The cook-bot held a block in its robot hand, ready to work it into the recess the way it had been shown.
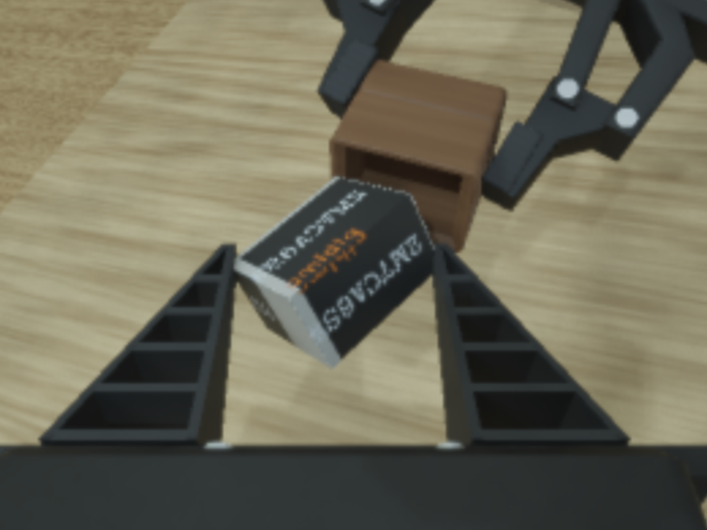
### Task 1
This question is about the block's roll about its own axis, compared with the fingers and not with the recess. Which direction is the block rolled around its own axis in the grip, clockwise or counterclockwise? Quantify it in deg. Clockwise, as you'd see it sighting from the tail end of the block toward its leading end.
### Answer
Counterclockwise, 35°
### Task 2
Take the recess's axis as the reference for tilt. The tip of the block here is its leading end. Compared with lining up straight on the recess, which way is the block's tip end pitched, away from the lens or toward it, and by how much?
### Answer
Toward the lens, 12°
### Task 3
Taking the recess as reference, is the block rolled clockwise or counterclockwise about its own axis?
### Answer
Counterclockwise
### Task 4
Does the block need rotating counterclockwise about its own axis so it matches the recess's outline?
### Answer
No
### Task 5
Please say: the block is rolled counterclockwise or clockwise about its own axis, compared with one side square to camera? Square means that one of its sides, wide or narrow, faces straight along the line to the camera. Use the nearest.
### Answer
Clockwise
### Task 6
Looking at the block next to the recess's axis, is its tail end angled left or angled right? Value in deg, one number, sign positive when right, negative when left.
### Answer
-22
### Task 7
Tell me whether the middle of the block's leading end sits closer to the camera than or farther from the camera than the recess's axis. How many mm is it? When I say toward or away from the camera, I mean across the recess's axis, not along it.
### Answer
Closer, 5.8 mm
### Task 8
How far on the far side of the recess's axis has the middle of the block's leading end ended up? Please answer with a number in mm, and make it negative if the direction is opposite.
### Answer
-5.8
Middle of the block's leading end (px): (388, 219)
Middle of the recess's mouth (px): (397, 198)
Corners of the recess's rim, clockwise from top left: (342, 151), (460, 181), (449, 242), (343, 213)
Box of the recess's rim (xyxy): [342, 151, 460, 242]
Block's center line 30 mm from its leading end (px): (291, 302)
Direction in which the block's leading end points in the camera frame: [0.71, -0.61, 0.35]
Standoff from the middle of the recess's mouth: 12.2 mm
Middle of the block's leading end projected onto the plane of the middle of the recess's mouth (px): (404, 183)
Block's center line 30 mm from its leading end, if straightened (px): (341, 322)
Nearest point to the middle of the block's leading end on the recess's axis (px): (381, 233)
